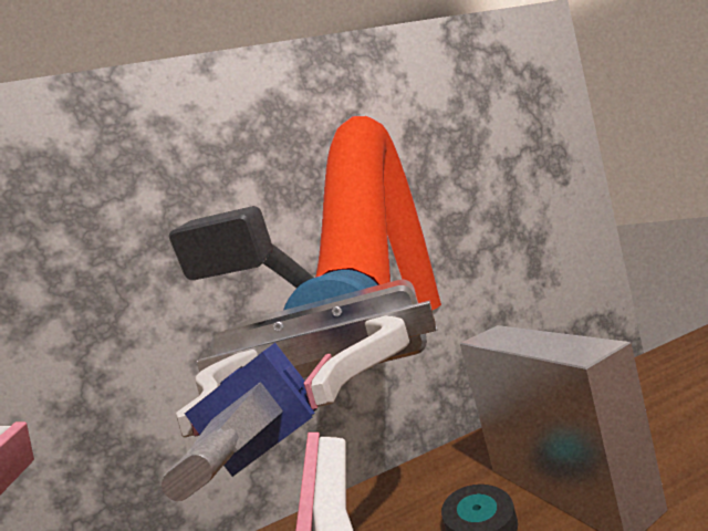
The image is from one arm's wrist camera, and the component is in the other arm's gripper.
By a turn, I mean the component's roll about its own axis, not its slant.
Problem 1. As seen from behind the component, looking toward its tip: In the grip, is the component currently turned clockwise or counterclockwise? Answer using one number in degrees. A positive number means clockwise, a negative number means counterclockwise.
+23
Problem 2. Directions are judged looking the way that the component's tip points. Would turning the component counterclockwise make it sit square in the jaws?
Yes
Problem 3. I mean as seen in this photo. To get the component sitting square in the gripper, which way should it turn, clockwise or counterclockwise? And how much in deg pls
Clockwise, 23°
